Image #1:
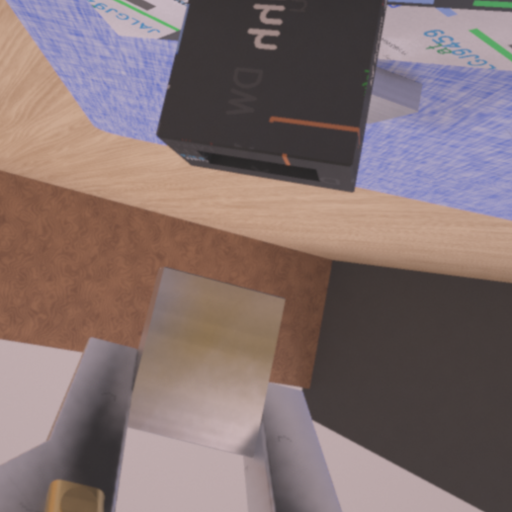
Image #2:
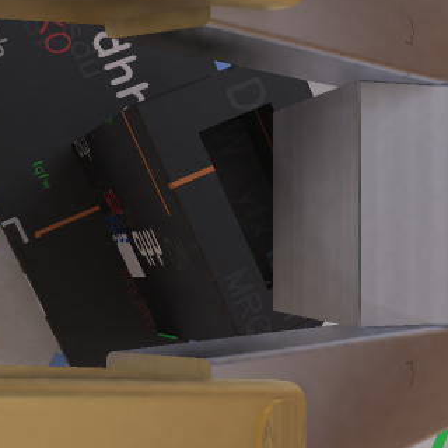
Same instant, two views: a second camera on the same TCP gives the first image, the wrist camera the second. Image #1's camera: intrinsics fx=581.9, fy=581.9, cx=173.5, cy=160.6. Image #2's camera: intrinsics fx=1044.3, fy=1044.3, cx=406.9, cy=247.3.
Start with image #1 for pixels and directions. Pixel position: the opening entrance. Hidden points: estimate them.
[259, 166]

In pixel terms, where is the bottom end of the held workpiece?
[219, 282]

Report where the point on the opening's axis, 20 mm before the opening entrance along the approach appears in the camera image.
[237, 270]

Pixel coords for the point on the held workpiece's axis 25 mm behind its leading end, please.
[186, 429]

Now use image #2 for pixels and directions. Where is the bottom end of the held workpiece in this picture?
[315, 211]

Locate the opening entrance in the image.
[269, 196]

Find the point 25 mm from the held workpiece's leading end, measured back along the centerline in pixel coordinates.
[407, 205]

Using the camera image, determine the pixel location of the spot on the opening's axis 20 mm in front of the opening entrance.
[328, 184]

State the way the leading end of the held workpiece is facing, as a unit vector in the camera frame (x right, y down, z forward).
[-0.41, -0.01, 0.91]

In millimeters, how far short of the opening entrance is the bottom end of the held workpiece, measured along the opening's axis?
22.8 mm

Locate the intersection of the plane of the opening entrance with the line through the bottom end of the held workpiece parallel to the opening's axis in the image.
[249, 221]

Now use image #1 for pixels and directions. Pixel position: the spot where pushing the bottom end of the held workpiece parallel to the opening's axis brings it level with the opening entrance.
[245, 159]

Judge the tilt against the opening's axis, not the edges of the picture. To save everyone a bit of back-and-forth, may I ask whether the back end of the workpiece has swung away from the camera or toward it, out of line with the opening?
Toward

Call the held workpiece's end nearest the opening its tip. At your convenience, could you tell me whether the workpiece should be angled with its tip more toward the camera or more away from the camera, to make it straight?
Toward

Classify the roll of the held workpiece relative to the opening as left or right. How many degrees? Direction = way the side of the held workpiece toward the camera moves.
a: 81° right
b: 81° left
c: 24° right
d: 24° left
c

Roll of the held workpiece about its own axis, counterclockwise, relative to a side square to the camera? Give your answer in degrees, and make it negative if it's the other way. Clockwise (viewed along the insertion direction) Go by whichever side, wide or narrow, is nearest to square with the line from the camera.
-11

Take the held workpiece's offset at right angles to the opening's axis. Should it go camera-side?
No.

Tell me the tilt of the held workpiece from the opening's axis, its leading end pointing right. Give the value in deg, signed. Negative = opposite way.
1
